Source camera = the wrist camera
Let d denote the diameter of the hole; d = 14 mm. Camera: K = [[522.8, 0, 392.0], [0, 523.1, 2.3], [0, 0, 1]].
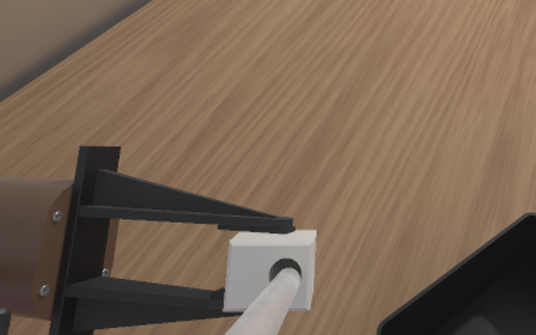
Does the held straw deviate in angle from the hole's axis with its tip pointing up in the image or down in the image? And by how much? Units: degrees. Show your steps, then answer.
Tip at (288, 281)
50 mm back along its center line: (276, 299)
If it were straight, that would be at (273, 319)
The difference has a component of 19.2 px up in the image
At about 3.33 px/mm, that's 19.2 / 3.33 = 5.8 mm
Its rear end leans asin(5.8 / 50) = 7° that way, so its tip points down in the image
So: 7° down

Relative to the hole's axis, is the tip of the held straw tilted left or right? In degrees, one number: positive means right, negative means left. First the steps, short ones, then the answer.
Tip at (288, 281)
50 mm back along its center line: (276, 299)
If it were straight, that would be at (273, 319)
The difference has a component of 1.2 px right
At about 3.02 px/mm, that's 1.2 / 3.02 = 0.4 mm
Its rear end leans asin(0.4 / 50) = 0° that way
So: 0

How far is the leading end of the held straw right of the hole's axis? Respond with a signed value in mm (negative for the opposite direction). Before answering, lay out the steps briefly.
Tip at (288, 281), hole at (285, 275)
Gap along the axis ≈ 0.8 mm
Pushed straight in, it lands at (288, 281)
Its miss has a component of 3.2 px right
Scale that way ≈ 2.37 px/mm
Offset = 3.2 / 2.37 = 1.4 mm
So: 1.4

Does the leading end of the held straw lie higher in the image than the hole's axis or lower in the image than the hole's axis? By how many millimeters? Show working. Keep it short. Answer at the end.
Tip at (288, 281), hole at (285, 275)
Gap along the axis ≈ 0.8 mm
Pushed straight in, it lands at (288, 281)
Its miss has a component of 5.2 px down in the image
Scale that way ≈ 2.58 px/mm
Offset = 5.2 / 2.58 = 2.0 mm
So: 2.0 mm lower

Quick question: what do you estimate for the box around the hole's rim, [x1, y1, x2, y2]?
[268, 258, 301, 293]

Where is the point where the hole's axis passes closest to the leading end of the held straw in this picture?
(285, 276)
